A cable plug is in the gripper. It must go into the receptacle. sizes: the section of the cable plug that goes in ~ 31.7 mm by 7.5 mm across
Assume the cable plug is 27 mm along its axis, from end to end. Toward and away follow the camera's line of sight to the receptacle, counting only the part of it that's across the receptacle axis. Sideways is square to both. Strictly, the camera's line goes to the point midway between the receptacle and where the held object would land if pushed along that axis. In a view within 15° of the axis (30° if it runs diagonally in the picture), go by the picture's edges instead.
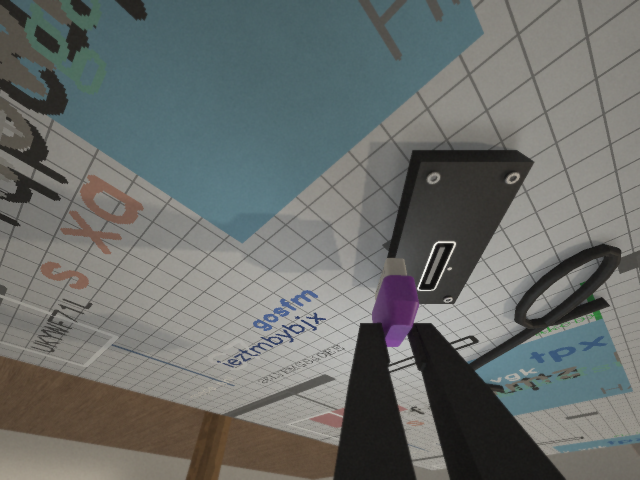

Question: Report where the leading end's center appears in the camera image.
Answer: (388, 278)
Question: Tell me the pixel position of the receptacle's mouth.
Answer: (435, 268)
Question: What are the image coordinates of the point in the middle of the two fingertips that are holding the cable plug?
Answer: (393, 326)
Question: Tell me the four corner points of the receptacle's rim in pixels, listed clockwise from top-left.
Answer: (436, 242), (454, 242), (433, 289), (418, 289)
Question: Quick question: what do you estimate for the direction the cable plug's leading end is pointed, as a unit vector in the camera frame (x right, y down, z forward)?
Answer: [0.06, -0.76, 0.65]
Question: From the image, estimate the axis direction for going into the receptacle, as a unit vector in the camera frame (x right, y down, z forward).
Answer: [0.00, -0.65, 0.76]
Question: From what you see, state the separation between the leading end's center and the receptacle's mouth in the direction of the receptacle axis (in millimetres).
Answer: 6.1 mm
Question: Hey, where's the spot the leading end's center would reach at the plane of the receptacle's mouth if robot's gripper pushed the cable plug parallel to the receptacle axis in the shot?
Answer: (385, 268)
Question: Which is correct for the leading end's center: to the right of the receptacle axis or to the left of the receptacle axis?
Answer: left
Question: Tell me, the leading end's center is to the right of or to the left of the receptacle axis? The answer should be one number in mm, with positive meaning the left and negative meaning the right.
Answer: 21.3
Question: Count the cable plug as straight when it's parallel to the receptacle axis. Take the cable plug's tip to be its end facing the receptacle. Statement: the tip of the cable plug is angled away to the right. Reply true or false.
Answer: true
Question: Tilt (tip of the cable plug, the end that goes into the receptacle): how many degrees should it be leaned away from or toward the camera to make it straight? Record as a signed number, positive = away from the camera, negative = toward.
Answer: 6°
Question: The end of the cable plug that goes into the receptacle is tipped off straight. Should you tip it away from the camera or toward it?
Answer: away
